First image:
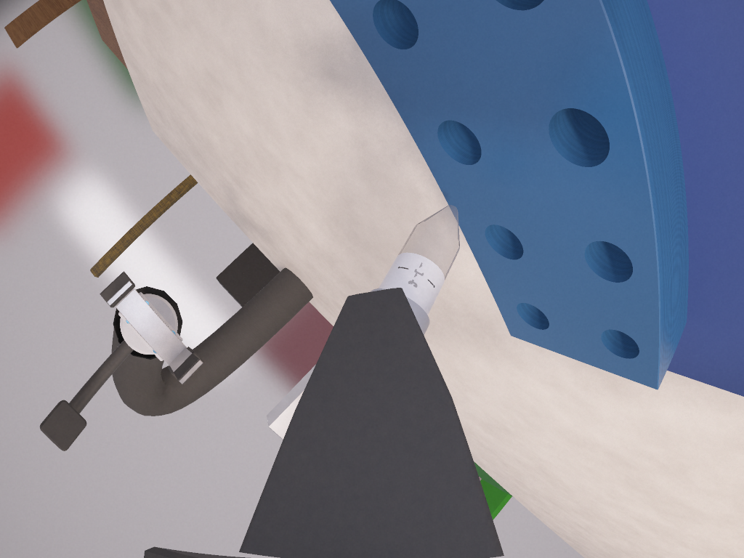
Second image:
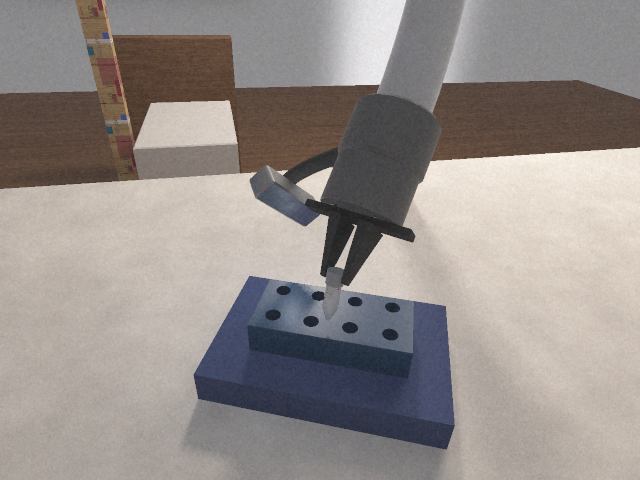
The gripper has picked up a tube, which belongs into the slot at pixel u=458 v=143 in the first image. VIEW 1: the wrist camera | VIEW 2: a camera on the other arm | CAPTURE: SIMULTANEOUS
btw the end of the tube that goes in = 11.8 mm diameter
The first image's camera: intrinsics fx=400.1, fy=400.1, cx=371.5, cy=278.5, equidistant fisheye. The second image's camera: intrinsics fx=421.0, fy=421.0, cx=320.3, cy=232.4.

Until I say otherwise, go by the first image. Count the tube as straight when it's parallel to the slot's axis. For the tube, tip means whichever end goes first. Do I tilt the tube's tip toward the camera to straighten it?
Yes.
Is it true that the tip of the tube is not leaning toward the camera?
Yes
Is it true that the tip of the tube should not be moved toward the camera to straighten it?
No
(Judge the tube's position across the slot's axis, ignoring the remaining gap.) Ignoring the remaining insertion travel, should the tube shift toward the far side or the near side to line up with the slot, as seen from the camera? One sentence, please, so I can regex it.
It should shift toward the near side.
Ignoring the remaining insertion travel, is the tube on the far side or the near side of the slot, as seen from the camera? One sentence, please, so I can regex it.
It is on the far side.
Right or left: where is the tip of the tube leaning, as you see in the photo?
left
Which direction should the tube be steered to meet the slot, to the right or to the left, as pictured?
It should be steered to the left.
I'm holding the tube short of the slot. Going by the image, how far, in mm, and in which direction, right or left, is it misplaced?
10 mm, right
